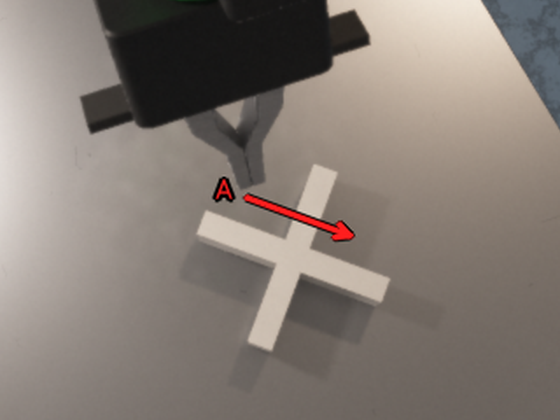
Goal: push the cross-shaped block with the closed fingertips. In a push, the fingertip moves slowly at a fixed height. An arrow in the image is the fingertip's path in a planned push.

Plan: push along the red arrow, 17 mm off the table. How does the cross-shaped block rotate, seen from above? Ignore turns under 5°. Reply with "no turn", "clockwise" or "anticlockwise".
clockwise
